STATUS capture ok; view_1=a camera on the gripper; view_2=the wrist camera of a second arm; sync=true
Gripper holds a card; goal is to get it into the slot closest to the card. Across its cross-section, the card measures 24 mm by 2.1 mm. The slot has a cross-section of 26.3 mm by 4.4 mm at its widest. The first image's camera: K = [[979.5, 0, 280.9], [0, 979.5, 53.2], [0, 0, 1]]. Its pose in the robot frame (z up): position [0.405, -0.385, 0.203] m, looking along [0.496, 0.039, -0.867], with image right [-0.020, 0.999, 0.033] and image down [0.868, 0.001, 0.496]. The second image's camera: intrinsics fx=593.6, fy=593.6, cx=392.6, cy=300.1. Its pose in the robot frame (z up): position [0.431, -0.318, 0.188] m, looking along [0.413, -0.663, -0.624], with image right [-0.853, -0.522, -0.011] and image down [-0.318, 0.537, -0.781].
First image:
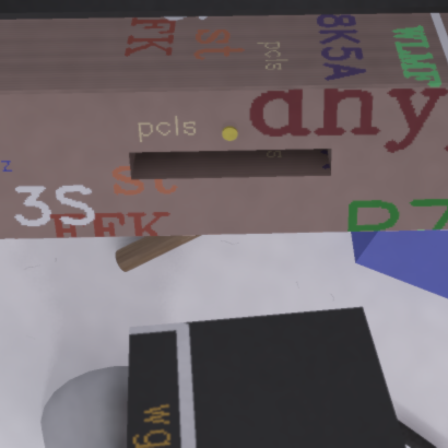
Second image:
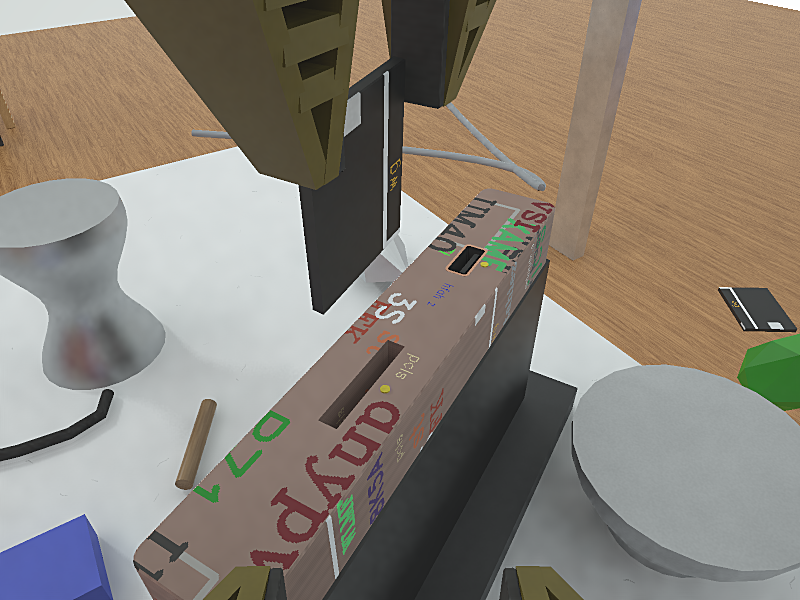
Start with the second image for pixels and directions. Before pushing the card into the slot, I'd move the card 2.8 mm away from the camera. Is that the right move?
Not yet. Swing the card's back end 7° away from the camera, pivoting on its leading end. Then make that move, and slide it straight in.
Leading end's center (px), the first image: [247, 323]
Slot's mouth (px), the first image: [230, 164]
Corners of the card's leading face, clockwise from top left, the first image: [129, 325], [362, 305], [361, 321], [130, 342]
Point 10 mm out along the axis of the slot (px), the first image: [229, 212]
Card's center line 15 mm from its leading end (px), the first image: [263, 434]
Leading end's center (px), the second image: [359, 269]
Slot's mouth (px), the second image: [364, 381]
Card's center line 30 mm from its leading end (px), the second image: [354, 104]
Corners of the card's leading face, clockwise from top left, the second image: [389, 229], [399, 232], [323, 315], [312, 310]
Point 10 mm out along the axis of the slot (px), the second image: [362, 345]
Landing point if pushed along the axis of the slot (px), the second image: [366, 390]
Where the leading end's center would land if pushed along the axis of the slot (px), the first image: [246, 152]
